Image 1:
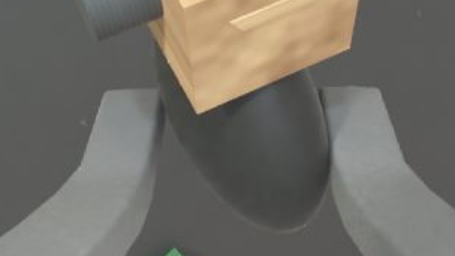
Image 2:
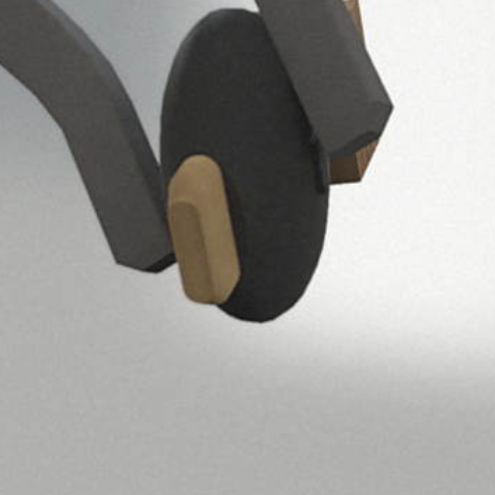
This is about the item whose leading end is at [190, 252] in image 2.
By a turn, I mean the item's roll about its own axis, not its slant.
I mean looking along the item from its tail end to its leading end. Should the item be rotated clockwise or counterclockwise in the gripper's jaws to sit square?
Clockwise
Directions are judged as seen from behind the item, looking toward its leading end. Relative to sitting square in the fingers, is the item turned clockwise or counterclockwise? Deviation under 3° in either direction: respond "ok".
Counterclockwise
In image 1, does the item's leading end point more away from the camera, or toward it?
Away
